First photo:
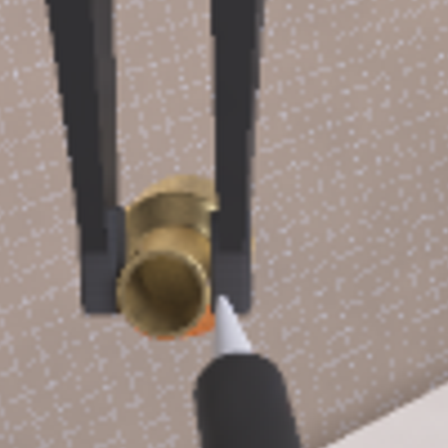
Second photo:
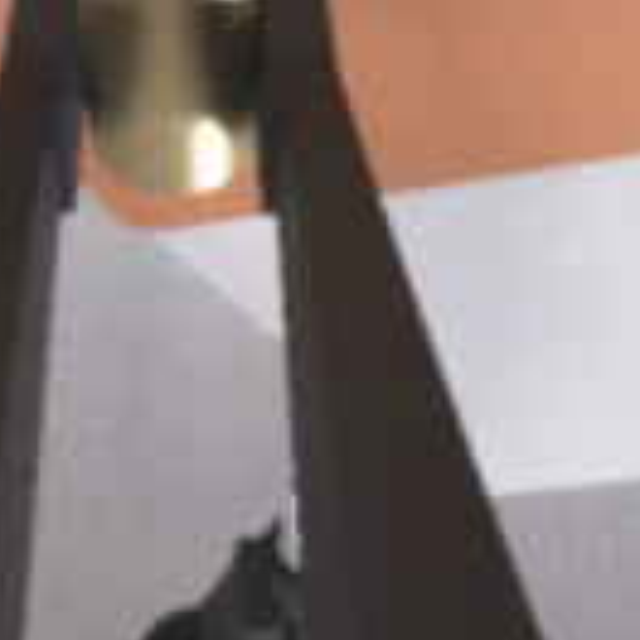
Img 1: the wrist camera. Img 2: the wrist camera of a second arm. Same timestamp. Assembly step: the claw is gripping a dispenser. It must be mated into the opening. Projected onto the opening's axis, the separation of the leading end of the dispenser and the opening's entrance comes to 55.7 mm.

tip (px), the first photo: (221, 301)
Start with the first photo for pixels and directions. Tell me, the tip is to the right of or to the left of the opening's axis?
right
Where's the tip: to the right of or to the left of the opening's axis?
right
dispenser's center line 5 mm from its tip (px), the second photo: (293, 499)
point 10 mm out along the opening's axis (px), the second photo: (173, 196)
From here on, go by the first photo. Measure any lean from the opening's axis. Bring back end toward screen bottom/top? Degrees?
Toward screen top, 14°
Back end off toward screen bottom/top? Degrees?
Toward screen bottom, 14°
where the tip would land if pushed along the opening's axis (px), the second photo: (310, 203)
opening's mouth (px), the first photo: (163, 295)
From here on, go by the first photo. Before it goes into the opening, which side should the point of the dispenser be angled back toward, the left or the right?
It should be angled back toward the right.
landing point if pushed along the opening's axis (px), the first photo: (237, 242)
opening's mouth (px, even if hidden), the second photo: (171, 136)
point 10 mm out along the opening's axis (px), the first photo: (158, 305)
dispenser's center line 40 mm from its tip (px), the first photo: (248, 437)
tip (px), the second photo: (290, 488)
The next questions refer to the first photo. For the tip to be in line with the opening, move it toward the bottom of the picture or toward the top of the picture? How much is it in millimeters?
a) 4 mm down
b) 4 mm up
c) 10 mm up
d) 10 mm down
d
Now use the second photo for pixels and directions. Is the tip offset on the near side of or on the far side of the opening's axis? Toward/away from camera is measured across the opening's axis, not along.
near side
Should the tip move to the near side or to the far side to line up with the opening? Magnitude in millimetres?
far side, 10 mm
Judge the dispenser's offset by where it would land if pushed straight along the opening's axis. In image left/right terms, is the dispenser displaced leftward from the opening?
No
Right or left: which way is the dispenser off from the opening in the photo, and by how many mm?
Right, 15 mm
